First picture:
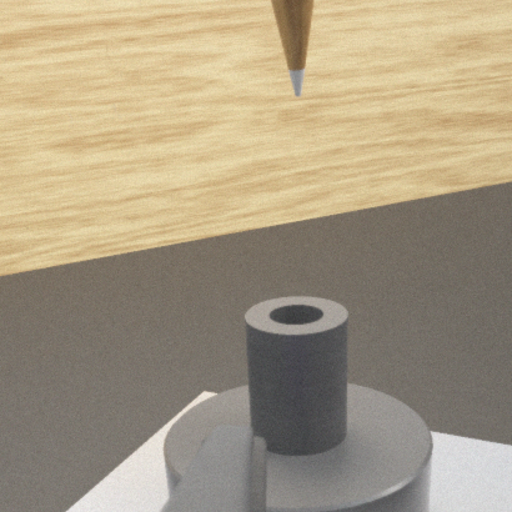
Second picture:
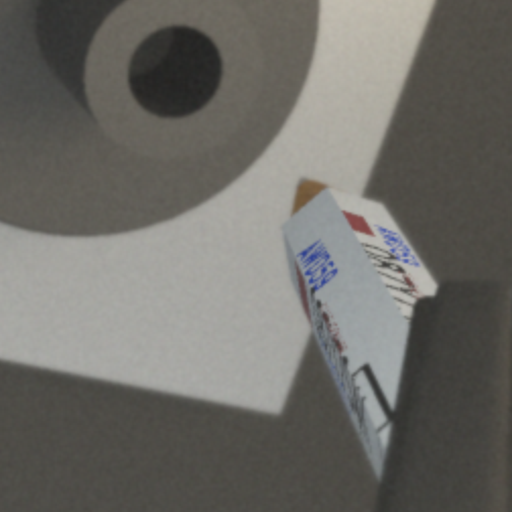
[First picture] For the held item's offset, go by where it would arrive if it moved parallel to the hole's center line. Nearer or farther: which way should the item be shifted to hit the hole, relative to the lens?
Nearer
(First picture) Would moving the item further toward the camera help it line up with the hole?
Yes
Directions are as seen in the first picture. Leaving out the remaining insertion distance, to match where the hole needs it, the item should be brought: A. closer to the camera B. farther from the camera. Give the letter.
A
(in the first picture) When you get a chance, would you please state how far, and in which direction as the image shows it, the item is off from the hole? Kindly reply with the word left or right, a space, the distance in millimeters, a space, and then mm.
right 1.2 mm
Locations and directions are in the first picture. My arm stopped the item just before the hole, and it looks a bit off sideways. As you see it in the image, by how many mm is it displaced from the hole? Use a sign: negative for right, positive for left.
-1.2 mm
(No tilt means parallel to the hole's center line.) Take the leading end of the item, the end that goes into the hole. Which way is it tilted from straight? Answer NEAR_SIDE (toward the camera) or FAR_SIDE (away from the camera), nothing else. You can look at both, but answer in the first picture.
FAR_SIDE
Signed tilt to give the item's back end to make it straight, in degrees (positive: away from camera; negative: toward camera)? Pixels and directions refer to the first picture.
+11°
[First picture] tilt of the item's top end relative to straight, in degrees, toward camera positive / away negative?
+11°
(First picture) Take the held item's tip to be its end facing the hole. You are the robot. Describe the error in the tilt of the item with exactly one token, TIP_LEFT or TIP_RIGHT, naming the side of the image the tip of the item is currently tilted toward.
TIP_RIGHT
